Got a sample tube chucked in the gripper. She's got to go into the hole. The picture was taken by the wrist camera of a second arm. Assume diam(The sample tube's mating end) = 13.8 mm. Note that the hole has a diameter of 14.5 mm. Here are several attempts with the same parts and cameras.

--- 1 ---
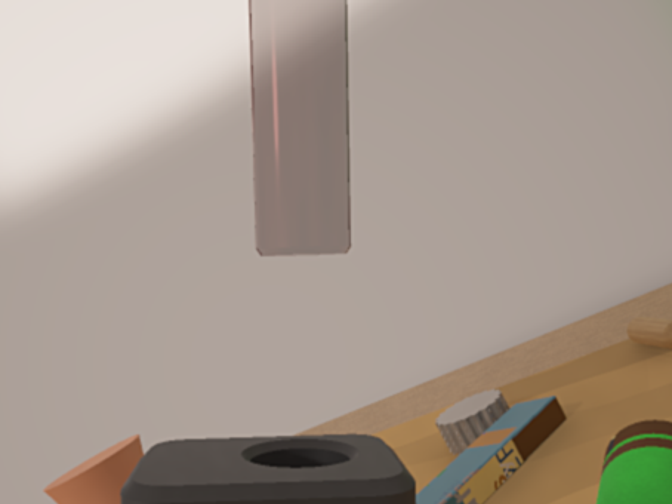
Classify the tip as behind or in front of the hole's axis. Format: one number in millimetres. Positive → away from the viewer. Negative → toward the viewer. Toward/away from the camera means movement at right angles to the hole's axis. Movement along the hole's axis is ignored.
5.1

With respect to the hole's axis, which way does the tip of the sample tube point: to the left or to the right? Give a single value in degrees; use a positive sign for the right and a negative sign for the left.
0
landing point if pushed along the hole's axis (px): (307, 443)

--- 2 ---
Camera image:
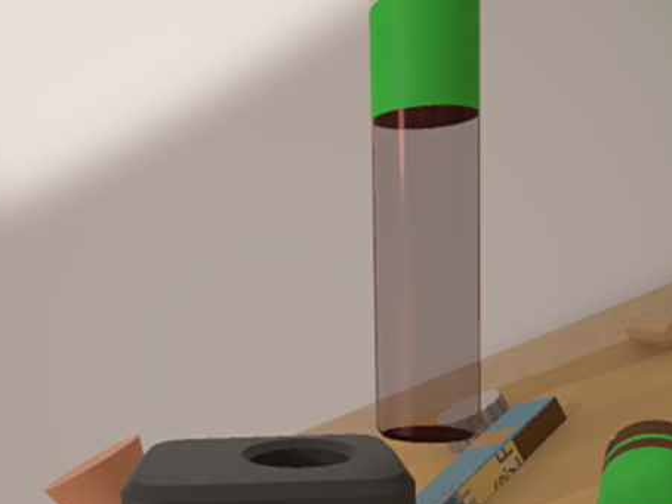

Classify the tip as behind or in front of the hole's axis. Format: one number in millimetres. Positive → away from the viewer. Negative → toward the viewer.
-3.4

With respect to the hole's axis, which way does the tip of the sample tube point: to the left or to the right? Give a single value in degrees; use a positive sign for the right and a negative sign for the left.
0
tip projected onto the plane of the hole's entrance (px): (427, 458)

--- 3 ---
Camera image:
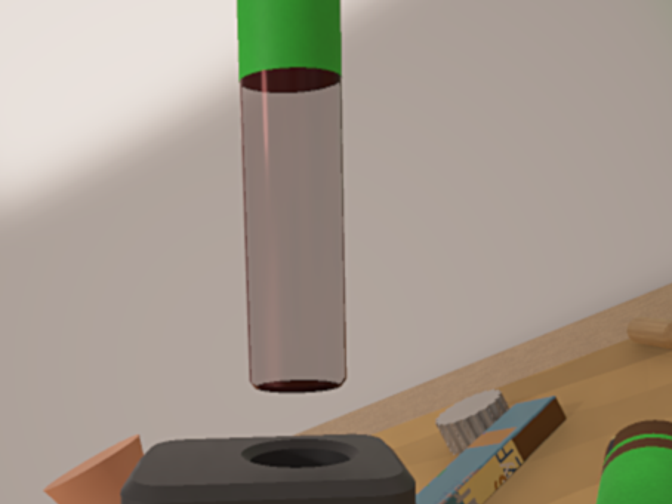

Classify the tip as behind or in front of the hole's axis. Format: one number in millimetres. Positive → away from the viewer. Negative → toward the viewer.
0.0

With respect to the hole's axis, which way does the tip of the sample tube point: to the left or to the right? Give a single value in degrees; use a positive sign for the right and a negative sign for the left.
0
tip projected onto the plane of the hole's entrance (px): (299, 452)

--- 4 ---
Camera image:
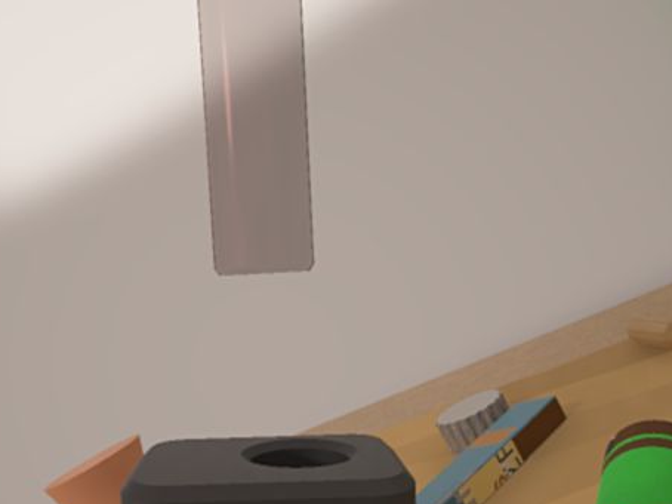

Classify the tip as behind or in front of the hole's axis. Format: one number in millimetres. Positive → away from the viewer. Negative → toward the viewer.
-1.1

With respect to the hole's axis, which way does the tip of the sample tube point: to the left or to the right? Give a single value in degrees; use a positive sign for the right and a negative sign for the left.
1
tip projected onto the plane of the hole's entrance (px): (270, 455)

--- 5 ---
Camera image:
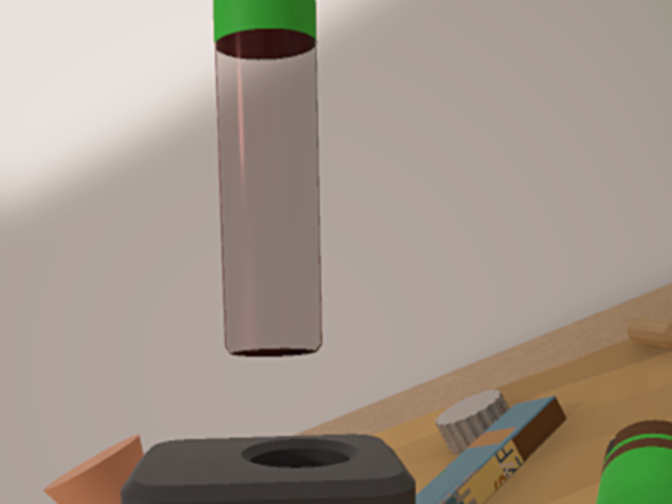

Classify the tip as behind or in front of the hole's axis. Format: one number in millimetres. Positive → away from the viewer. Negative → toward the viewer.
0.2

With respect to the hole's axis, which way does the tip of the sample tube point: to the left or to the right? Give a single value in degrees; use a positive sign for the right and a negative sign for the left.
0
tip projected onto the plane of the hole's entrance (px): (276, 452)

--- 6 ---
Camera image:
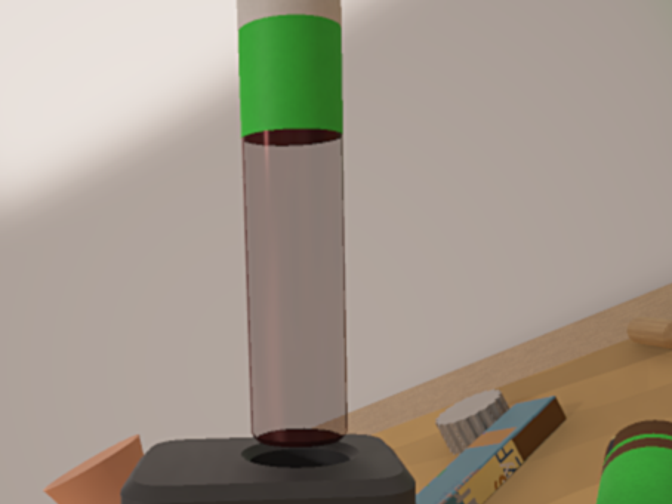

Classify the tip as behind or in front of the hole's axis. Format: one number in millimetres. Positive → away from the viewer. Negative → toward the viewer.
0.0

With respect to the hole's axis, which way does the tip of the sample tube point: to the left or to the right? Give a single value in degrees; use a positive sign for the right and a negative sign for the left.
0
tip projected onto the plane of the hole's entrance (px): (299, 452)

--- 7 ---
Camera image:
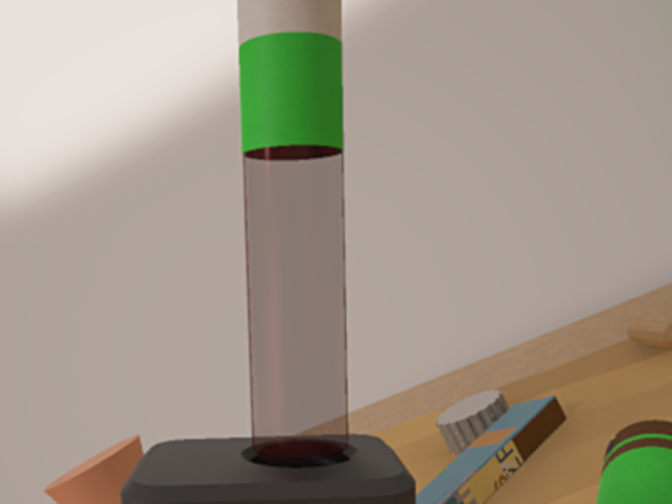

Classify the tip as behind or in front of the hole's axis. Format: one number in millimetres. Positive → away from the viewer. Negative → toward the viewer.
0.0

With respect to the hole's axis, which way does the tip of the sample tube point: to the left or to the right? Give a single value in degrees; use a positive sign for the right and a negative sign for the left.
0
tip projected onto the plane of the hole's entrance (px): (300, 452)
